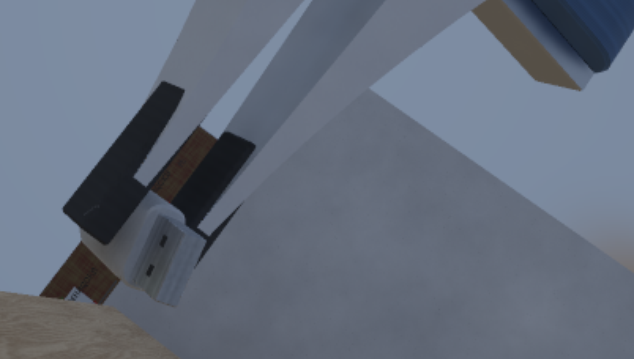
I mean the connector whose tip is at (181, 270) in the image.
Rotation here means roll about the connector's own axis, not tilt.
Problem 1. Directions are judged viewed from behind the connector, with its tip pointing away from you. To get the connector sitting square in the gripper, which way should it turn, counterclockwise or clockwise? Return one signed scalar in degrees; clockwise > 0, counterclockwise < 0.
-14
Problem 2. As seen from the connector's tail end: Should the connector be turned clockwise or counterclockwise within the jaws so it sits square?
Counterclockwise
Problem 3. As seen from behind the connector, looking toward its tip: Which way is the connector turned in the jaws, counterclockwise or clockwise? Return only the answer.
Clockwise
